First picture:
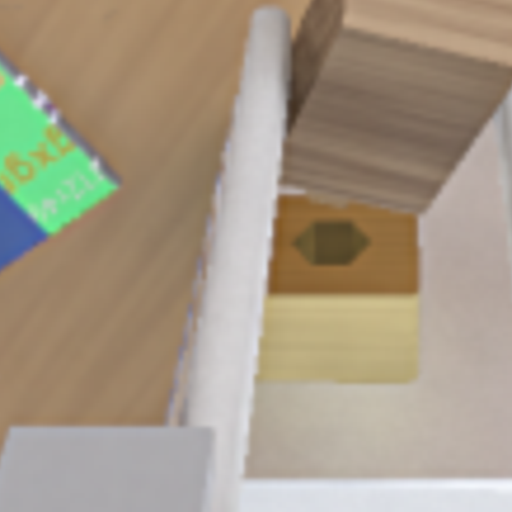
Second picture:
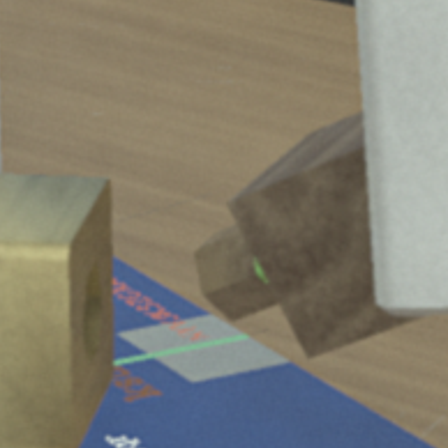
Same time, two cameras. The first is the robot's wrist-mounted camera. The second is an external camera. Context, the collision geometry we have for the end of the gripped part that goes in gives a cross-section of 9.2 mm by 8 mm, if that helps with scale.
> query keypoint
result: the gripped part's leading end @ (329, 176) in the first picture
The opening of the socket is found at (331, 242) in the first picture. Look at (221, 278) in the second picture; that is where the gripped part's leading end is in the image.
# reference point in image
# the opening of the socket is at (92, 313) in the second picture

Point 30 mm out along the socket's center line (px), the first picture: (328, 36)
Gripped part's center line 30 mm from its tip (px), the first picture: (399, 51)
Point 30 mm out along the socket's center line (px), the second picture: (398, 326)
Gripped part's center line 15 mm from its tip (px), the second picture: (345, 229)
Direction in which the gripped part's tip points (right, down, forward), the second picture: [-0.75, 0.31, 0.58]
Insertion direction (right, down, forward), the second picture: [-0.98, -0.04, 0.19]
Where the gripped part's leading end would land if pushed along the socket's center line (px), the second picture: (91, 272)
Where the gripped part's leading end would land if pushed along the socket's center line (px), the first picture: (330, 262)
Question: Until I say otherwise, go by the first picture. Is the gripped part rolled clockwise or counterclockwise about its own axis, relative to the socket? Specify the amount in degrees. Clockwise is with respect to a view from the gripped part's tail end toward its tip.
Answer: Counterclockwise, 0.3°
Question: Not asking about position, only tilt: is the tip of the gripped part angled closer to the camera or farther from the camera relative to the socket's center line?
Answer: Farther
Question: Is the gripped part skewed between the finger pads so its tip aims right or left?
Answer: Left
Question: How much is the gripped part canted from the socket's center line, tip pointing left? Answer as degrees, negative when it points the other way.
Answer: 15.5
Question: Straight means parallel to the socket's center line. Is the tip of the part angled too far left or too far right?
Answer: Too far left
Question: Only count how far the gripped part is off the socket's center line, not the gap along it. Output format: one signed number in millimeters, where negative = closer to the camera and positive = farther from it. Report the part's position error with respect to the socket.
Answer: -4
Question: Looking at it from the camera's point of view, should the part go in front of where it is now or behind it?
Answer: behind
